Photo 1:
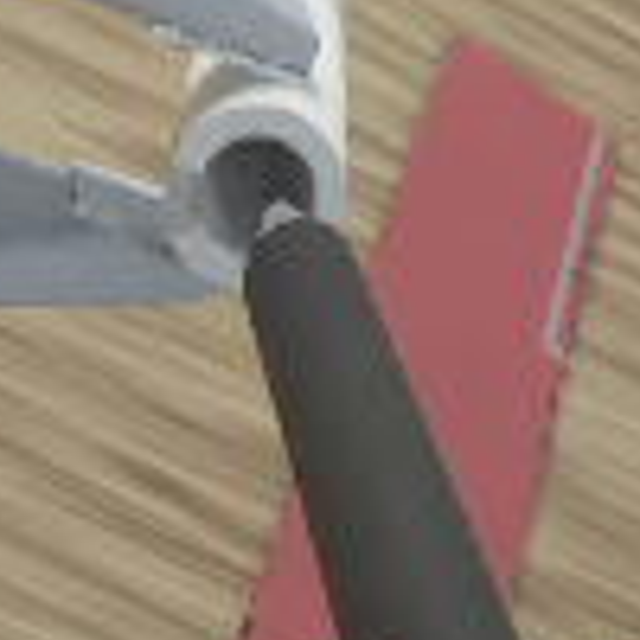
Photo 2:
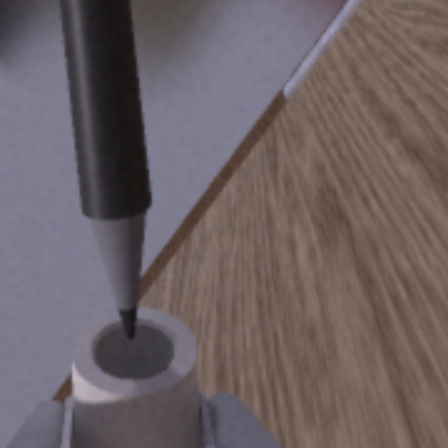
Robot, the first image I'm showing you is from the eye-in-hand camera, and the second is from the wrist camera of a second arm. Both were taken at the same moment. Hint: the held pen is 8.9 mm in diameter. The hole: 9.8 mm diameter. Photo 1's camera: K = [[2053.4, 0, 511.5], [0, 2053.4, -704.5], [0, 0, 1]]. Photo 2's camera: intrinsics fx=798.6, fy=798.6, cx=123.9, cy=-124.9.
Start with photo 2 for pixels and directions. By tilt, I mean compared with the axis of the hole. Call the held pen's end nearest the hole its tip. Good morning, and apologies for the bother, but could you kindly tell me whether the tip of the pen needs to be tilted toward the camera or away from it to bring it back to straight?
Away

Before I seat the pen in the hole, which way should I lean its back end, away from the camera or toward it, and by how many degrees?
Toward the camera, by 8 degrees.

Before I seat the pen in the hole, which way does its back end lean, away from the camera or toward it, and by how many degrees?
Away from the camera, by 8 degrees.

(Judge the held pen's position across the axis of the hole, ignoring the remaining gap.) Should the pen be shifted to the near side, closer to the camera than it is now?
Yes

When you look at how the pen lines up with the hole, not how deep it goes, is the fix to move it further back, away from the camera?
No

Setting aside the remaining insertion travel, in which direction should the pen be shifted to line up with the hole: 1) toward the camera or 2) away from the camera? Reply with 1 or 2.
1

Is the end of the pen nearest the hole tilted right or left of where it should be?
right
